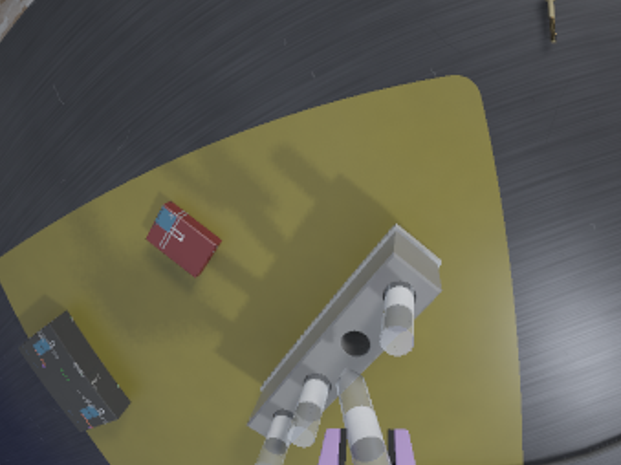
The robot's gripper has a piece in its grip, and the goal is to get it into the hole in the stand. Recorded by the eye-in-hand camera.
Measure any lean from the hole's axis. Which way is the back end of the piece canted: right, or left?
It's canted right.

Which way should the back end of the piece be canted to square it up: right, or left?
It should be canted left.

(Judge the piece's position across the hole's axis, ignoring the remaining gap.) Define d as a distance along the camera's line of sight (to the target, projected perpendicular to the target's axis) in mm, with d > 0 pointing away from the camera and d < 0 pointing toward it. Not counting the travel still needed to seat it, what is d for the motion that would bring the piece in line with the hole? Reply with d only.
-6.9

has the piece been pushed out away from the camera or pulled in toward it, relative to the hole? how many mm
pushed out away from the camera, 6.9 mm

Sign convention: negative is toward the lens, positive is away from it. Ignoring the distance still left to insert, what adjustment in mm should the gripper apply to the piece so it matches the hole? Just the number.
-6.9

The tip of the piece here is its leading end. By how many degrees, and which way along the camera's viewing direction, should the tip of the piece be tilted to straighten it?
5° toward the camera
